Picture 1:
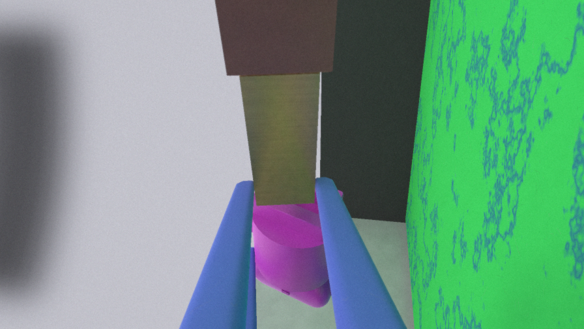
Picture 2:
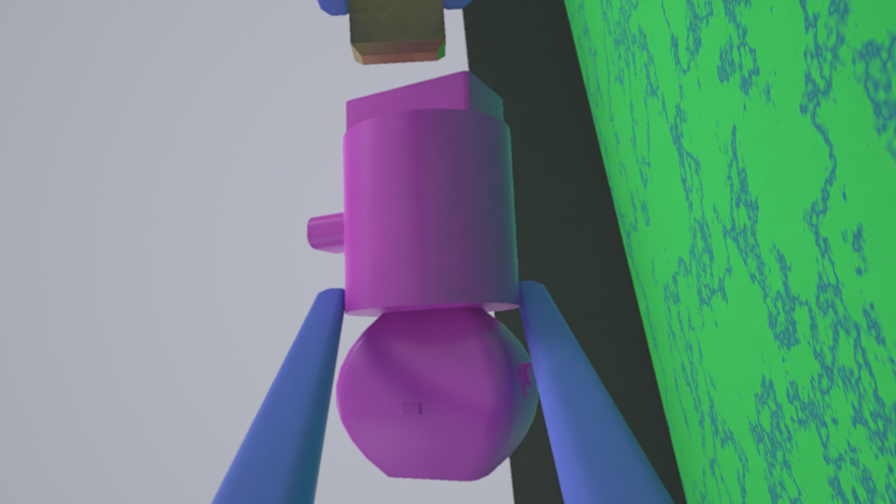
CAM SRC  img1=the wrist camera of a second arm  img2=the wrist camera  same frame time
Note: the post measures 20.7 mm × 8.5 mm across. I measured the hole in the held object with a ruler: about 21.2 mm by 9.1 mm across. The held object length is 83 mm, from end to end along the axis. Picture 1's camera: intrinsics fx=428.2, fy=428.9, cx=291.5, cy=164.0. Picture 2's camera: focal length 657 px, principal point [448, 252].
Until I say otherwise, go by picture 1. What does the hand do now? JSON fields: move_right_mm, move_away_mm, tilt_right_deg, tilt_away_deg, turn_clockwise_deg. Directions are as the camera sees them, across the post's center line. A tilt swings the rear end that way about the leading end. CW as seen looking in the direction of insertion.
{"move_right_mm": -4.7, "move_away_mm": -6.6, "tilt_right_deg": 2, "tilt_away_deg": 0, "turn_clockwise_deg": 29}
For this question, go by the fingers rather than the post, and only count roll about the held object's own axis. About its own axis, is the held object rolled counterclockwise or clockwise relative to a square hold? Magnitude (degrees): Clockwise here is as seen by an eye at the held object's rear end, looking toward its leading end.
29° counterclockwise
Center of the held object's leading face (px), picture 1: [297, 195]
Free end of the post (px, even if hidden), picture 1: [285, 198]
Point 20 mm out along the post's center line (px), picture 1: [286, 227]
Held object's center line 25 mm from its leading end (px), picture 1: [296, 229]
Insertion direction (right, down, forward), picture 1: [-0.01, -0.65, -0.76]
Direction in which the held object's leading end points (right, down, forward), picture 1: [0.01, -0.65, -0.76]
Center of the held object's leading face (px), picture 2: [424, 100]
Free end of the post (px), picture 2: [399, 58]
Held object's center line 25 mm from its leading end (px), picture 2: [428, 206]
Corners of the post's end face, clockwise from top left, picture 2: [361, 56], [437, 51], [437, 61], [363, 65]
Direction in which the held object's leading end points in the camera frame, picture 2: [-0.04, -0.99, 0.16]
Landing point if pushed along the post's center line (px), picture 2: [422, 69]
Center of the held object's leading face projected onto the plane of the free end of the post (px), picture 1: [297, 183]
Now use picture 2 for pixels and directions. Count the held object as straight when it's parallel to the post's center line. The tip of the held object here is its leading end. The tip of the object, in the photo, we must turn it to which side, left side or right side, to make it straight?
left
